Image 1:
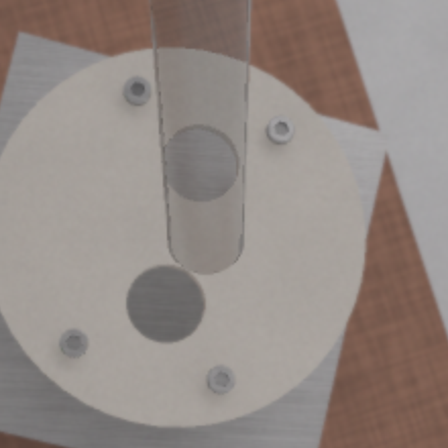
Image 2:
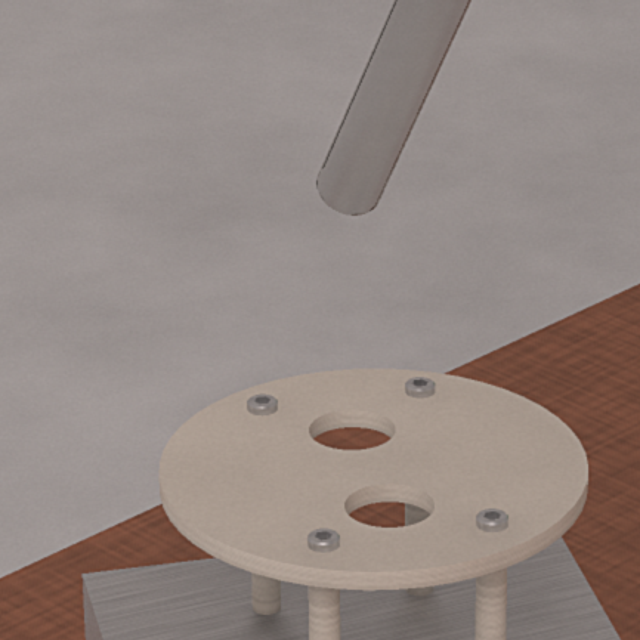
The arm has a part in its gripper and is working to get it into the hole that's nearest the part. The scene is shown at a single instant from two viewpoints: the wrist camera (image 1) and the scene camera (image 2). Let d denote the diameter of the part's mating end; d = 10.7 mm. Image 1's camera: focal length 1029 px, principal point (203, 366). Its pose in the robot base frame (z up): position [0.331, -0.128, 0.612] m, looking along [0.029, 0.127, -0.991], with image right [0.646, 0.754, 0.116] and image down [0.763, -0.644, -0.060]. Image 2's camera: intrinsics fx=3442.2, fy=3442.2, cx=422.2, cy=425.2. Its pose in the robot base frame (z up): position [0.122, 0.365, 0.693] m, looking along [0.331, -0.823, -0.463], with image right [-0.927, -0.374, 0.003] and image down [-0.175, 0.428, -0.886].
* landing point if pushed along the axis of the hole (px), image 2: (348, 439)
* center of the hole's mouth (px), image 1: (166, 303)

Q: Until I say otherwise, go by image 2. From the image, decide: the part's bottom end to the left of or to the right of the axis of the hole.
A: left

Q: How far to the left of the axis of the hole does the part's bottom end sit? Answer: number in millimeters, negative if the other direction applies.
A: +0.6
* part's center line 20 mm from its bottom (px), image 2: (385, 106)
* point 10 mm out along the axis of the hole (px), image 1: (170, 296)

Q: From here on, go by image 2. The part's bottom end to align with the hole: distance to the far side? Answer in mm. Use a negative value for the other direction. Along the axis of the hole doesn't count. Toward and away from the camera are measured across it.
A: +3.3

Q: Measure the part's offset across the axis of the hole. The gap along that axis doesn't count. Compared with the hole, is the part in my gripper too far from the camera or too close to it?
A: It's too close to the camera.
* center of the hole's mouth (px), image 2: (352, 429)
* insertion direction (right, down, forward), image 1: [-0.12, 0.06, 0.99]

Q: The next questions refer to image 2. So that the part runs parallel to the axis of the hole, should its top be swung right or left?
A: left

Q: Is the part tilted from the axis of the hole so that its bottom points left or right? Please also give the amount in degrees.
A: 18° left
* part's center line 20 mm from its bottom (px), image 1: (203, 147)

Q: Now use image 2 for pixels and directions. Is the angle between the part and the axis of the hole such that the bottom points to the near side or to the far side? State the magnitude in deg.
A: 22° to the far side
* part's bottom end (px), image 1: (206, 246)
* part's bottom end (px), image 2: (346, 193)
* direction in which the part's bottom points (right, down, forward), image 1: [0.02, 0.50, 0.86]
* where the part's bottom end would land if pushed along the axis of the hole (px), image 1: (177, 289)
